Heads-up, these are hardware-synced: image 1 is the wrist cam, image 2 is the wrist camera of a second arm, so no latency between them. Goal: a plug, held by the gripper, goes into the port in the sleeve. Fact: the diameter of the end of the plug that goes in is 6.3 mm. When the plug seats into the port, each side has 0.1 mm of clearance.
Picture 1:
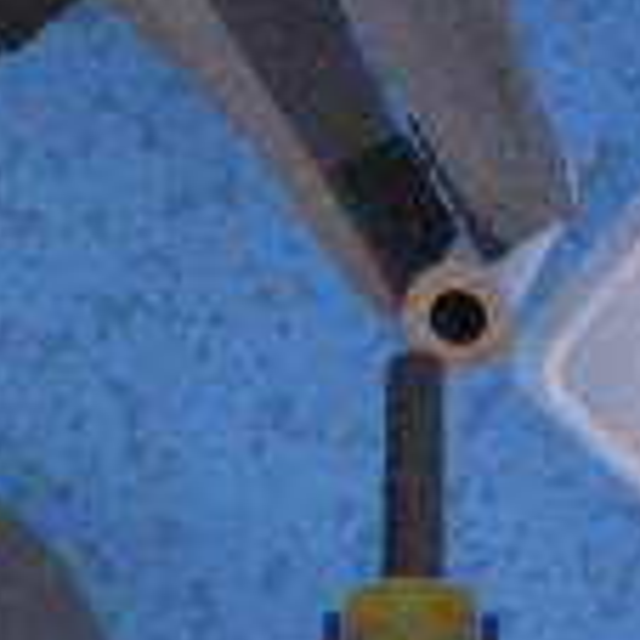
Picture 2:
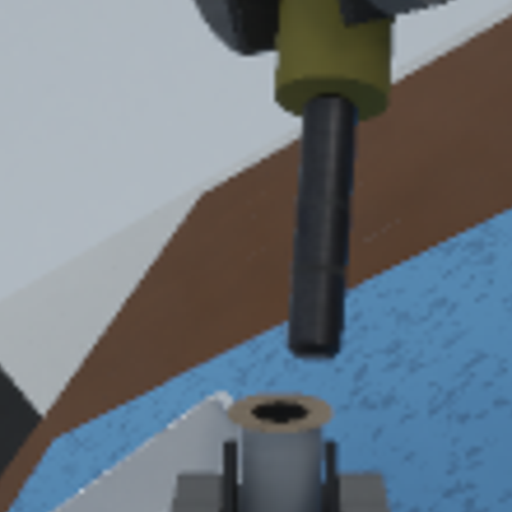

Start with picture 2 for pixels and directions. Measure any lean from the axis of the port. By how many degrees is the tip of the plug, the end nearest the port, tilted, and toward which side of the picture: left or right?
4° to the left
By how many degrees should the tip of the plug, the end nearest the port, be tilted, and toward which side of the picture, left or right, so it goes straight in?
4° to the right
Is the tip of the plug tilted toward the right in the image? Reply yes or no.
no
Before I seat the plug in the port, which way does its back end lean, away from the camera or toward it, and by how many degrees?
Away from the camera, by 31 degrees.
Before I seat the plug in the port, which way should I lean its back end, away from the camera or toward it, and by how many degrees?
Toward the camera, by 31 degrees.
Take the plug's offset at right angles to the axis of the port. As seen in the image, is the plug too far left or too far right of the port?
Too far right
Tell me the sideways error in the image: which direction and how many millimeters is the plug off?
Right, 3.7 mm
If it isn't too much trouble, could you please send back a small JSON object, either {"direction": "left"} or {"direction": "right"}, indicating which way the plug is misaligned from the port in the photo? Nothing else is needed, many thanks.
{"direction": "right"}
